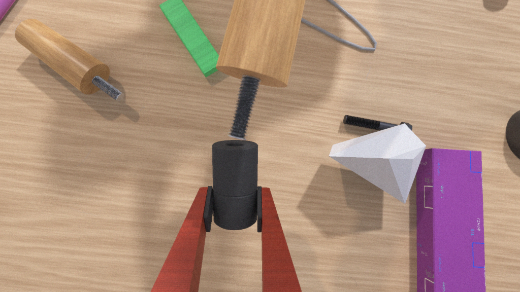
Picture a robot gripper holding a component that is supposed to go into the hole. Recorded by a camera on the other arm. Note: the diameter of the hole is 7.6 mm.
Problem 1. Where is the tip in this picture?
(236, 138)
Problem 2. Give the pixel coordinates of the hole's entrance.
(235, 144)
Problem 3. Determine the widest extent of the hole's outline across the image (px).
18 px
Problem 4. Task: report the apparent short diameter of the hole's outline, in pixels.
4 px
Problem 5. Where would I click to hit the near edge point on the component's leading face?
(237, 138)
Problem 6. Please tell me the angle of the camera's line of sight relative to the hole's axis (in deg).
78°
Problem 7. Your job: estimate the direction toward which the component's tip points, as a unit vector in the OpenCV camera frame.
[-0.24, 0.97, 0.07]
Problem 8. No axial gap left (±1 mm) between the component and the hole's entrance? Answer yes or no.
no
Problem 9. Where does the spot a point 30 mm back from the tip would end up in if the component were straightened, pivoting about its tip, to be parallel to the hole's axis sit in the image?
(236, 31)
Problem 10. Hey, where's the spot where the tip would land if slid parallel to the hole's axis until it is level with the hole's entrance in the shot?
(236, 168)
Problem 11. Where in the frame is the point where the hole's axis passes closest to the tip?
(235, 122)
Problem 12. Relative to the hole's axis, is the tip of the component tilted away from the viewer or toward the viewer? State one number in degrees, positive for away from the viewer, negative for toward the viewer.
-7
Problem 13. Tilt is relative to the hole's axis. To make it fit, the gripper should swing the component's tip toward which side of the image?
Right
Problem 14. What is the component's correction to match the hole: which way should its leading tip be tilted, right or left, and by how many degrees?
Right, 14 degrees
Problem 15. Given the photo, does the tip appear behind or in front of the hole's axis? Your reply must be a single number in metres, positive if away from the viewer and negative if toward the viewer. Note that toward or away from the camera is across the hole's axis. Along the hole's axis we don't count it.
-0.0353
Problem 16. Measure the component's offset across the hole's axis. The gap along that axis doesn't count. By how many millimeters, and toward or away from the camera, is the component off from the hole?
35.3 mm toward the camera.
